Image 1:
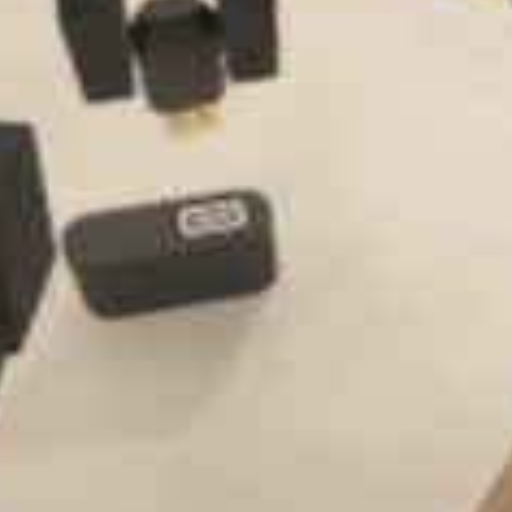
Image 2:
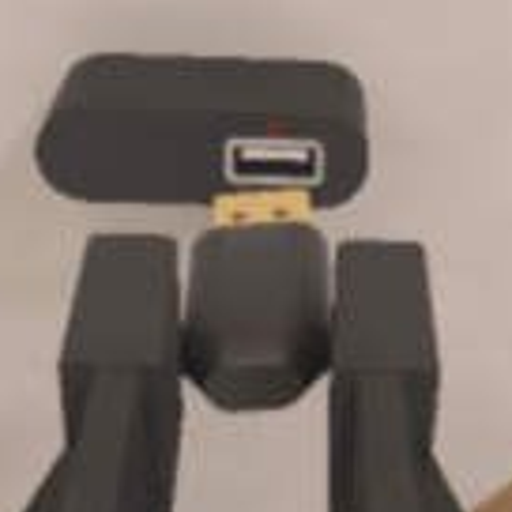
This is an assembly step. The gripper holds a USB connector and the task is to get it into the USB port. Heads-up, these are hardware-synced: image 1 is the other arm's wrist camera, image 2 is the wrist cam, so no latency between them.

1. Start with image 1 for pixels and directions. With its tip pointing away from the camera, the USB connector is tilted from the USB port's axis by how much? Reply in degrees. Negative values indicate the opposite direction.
6.5
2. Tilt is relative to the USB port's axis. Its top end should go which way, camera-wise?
Away from the camera.
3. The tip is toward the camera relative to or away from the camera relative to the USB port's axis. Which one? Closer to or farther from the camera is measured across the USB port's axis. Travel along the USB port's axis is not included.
away
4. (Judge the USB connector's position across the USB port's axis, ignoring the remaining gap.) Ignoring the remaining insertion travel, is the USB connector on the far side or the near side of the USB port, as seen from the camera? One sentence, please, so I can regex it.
It is on the far side.
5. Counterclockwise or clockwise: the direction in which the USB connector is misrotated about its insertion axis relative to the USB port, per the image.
counterclockwise
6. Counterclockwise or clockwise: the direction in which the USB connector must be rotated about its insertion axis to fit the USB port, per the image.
clockwise
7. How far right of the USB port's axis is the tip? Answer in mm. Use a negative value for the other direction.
-0.5
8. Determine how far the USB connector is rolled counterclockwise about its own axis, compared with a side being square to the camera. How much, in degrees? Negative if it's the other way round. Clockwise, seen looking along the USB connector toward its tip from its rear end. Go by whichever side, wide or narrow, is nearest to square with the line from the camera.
6.0
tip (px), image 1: (192, 125)
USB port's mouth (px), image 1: (212, 217)
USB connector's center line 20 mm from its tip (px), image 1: (181, 68)
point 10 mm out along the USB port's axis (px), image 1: (207, 191)
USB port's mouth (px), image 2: (274, 161)
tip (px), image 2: (263, 206)
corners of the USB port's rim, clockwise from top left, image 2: (232, 144), (316, 147), (315, 178), (232, 175)
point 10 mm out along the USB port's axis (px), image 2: (271, 188)
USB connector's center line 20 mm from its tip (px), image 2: (258, 292)
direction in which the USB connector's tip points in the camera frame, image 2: [-0.01, -0.60, 0.80]
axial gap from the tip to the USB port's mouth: 27.5 mm
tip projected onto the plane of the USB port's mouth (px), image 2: (270, 130)
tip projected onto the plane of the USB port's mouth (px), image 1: (207, 202)
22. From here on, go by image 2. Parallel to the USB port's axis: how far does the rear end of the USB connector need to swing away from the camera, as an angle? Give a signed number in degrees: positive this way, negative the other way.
-6.4
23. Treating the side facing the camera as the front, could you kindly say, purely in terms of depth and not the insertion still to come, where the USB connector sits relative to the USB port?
In front of it
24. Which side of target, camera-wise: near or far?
Near.
